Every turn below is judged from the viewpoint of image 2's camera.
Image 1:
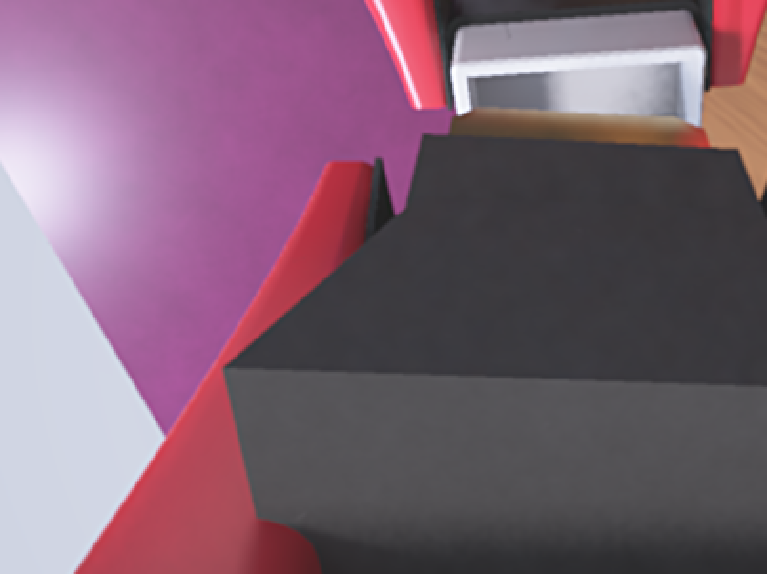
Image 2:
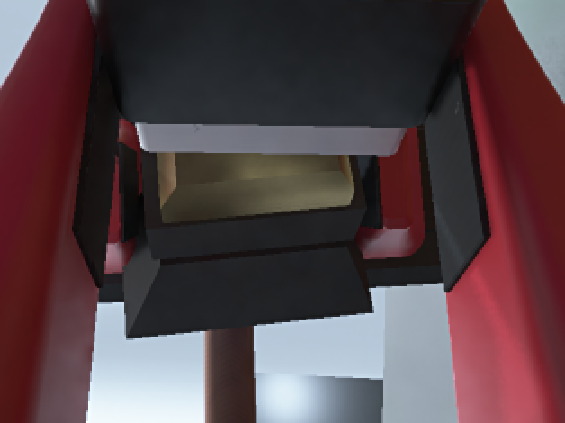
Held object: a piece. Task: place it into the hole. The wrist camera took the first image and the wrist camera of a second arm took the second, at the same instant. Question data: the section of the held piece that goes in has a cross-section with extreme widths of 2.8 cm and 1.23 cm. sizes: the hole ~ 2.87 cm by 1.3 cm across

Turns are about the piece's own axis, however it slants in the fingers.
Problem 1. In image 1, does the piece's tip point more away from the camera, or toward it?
Away
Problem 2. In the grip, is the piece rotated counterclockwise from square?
Yes
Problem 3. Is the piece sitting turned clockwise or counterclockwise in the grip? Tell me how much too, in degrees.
2.7° counterclockwise
